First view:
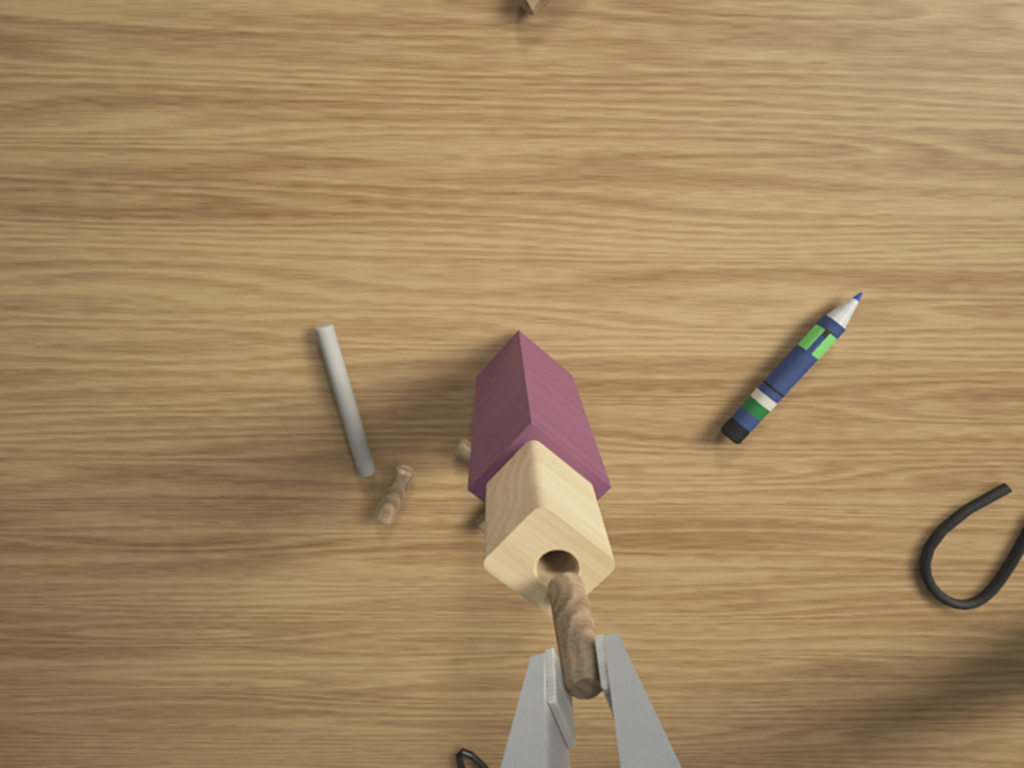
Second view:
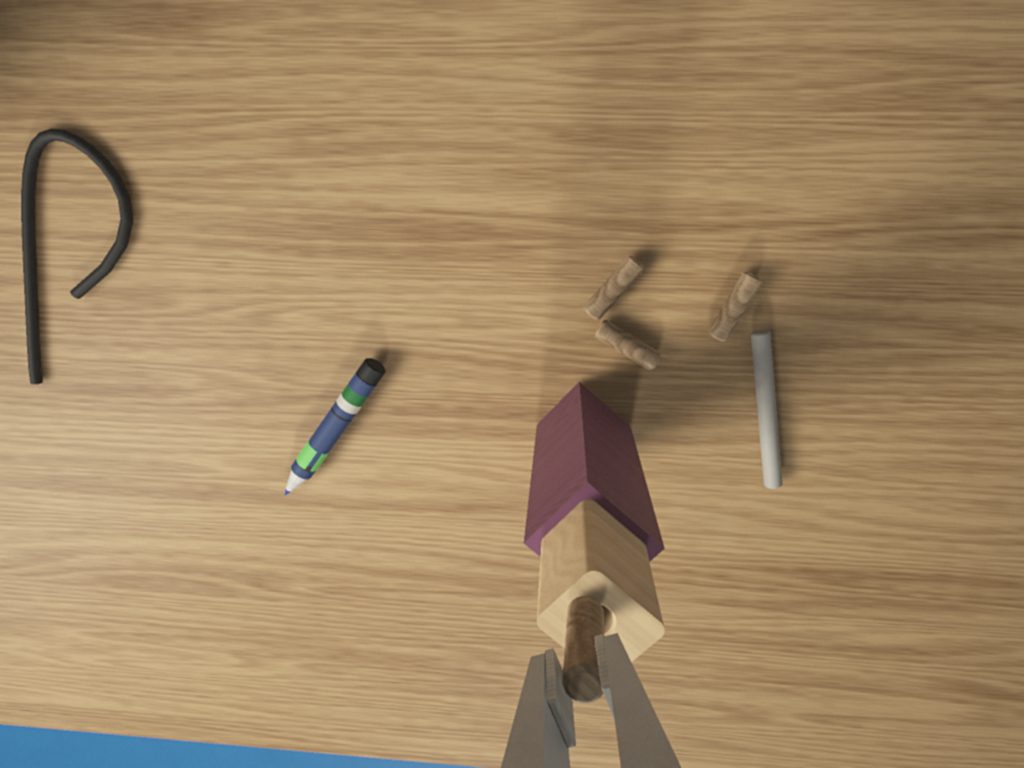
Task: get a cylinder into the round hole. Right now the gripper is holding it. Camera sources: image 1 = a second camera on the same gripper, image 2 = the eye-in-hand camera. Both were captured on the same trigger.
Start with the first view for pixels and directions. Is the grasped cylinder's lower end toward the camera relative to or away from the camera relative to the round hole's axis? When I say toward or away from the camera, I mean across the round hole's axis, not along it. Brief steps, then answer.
The first view: tip at (565, 582), round hole at (556, 568)
The second view: tip at (585, 609), round hole at (593, 621)
Let g be the gap along the axis, d the offset away from the first view's camera, and s the offset to the right in the first view
s ≈ 1.8 mm
In the first view it looks 3.9 mm out along the axis: 0.59 g + 0.81 d - 0.01 s = 3.9
In the second view it looks -3.1 mm out along the axis: 0.61 g - 0.79 d + 0.05 s = -3.1
Solving: g = 0.5 mm, d = 4.4 mm
Final answer: away
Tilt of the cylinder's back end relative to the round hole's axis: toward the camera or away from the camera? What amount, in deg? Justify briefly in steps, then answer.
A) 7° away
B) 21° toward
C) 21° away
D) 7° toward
Tip at (565, 582)
30 mm back along its center line: (584, 676)
If it were straight, that would be at (578, 665)
The difference has a component of 12.4 px away from the camera
At about 3.4 px/mm, that's 12.4 / 3.4 = 3.6 mm
Its back end leans asin(3.6 / 30) = 7° that way, so its tip points toward the camera
Final answer: A
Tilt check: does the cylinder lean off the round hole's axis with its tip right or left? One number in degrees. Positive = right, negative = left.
-2
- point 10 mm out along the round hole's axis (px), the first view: (560, 592)
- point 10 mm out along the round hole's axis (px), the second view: (595, 646)
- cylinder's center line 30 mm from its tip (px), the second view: (584, 677)
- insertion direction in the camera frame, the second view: [0.08, -0.29, 0.95]
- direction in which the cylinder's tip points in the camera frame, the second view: [0.13, -0.18, 0.98]
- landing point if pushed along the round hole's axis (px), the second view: (585, 608)
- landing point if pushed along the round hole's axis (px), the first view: (565, 581)
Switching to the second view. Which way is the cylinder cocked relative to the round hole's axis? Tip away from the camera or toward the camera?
away
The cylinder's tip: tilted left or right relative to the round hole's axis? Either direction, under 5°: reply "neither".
neither
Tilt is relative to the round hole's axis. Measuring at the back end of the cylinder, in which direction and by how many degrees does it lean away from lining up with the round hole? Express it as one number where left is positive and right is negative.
+2°
